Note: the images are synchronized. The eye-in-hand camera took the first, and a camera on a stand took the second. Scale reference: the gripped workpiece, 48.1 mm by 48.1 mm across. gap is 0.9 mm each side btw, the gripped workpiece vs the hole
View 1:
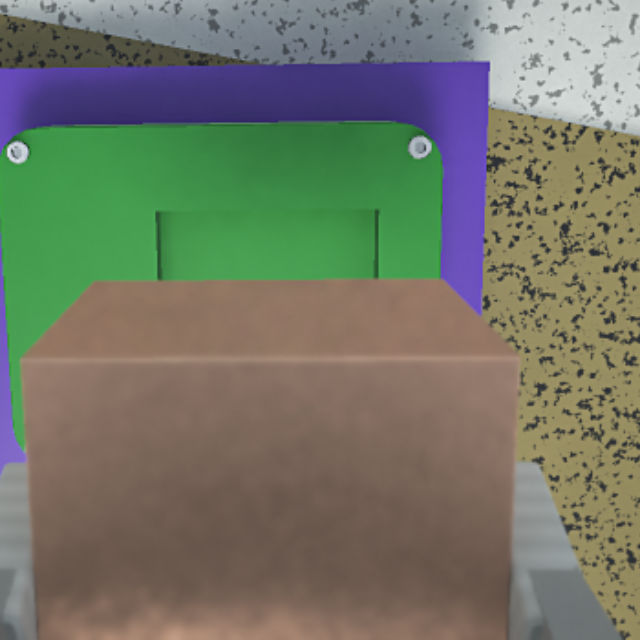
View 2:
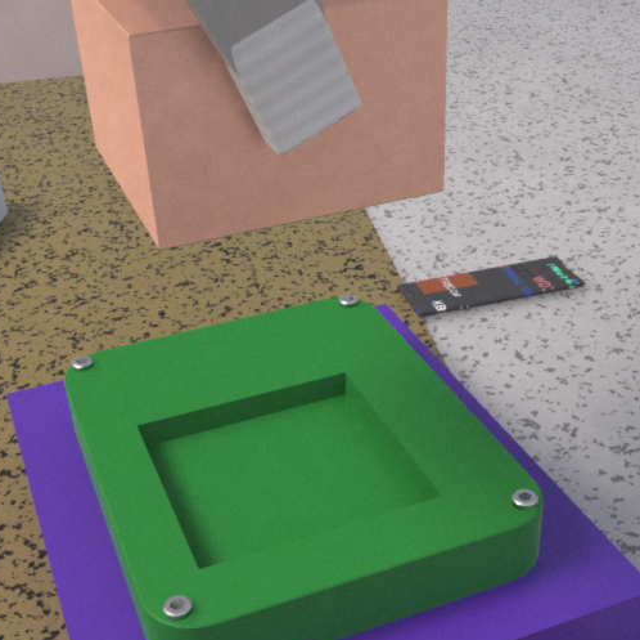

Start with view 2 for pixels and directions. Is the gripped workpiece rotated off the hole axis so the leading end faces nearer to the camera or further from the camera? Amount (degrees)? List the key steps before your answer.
Leading end at (259, 168)
10 mm back along its center line: (254, 113)
If it were straight, that would be at (254, 113)
The difference has a component of 0.0 px nearer to the camera
At about 1.95 px/mm, that's 0.0 / 1.95 = 0.0 mm
Its tail end leans asin(0.0 / 10) = 0° that way
Answer: 0°
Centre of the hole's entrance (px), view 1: (267, 318)
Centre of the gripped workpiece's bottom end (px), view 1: (268, 443)
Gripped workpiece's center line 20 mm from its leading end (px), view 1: (269, 521)
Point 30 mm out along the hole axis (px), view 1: (268, 364)
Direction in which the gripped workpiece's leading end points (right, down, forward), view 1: [0.03, -0.15, 0.99]
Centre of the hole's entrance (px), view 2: (280, 458)
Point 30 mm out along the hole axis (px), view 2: (270, 335)
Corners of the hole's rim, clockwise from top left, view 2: (136, 425), (345, 372), (442, 496), (198, 569)
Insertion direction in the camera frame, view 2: [0.04, 0.83, 0.55]
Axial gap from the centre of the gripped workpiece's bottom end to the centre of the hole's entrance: 63.9 mm
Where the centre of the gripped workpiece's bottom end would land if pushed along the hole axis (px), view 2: (283, 458)
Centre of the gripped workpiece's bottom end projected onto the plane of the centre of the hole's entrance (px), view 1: (267, 315)
